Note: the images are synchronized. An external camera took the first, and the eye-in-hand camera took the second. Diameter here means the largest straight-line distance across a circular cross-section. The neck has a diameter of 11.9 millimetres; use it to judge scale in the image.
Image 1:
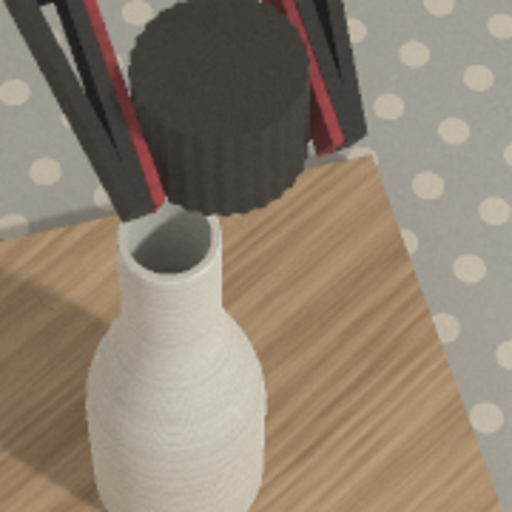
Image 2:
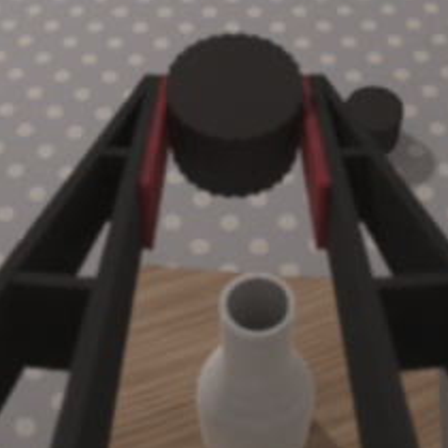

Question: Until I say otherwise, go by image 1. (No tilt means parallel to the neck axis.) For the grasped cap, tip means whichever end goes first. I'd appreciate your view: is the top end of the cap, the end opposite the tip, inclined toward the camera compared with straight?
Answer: No
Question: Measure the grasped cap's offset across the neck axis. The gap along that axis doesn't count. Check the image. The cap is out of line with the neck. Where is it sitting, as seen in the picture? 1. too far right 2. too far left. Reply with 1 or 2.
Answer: 1
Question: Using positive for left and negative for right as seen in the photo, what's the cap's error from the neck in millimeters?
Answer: -5.9 mm
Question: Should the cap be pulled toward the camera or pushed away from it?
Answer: pushed
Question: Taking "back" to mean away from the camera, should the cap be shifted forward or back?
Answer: back
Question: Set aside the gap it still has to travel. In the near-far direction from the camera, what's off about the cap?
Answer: It's too near the camera.
